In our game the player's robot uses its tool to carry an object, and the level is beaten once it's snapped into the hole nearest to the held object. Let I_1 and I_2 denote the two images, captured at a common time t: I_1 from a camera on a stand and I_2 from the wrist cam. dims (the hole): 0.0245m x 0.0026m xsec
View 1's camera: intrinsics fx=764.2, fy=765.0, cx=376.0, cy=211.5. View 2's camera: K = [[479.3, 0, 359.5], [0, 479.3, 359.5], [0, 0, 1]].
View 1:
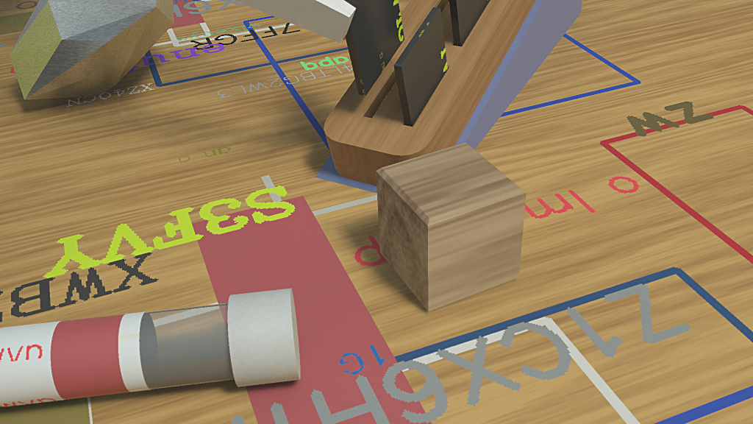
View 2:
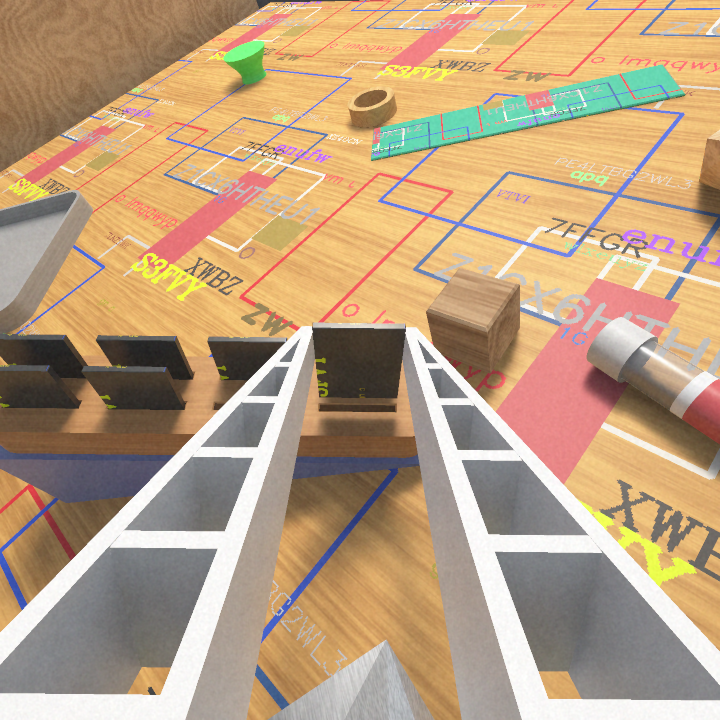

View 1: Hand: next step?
It's lined up and straight, so slide it straight in.
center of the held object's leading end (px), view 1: x=382, y=66
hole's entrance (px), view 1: x=386, y=86
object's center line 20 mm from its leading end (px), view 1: x=369, y=2
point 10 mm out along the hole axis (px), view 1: x=381, y=57
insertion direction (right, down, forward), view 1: [0.16, 0.64, 0.75]
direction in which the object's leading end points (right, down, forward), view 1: [0.16, 0.65, 0.75]
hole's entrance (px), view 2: x=357, y=407
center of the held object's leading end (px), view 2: x=358, y=395
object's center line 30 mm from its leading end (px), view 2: x=359, y=330
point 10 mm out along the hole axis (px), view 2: x=357, y=389
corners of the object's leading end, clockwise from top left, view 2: x=319, y=392, x=397, y=393, x=397, y=398, x=319, y=397
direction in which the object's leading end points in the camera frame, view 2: [-0.01, 0.62, 0.79]
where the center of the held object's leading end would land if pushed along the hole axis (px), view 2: x=358, y=407
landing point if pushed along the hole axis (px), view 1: x=386, y=87
